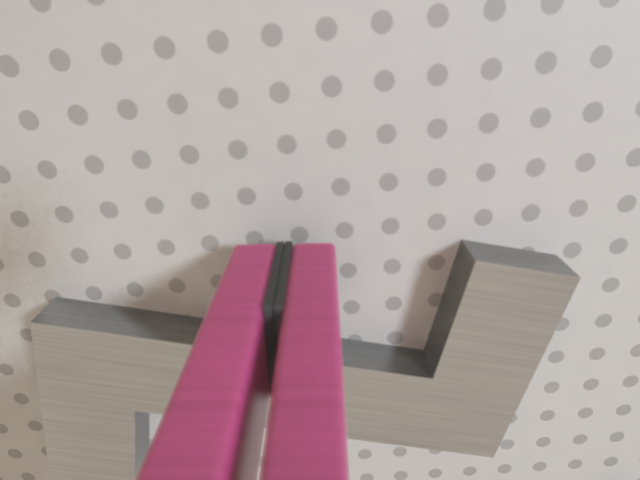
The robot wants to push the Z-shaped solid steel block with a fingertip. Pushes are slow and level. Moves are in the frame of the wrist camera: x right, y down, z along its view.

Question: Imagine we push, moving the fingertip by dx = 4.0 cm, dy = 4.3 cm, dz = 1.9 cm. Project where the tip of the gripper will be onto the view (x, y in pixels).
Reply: (431, 420)

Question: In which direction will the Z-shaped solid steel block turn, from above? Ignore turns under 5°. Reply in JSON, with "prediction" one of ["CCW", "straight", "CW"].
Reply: {"prediction": "CW"}

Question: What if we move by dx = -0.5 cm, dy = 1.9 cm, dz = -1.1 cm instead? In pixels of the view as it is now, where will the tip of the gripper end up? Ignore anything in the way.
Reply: (260, 370)
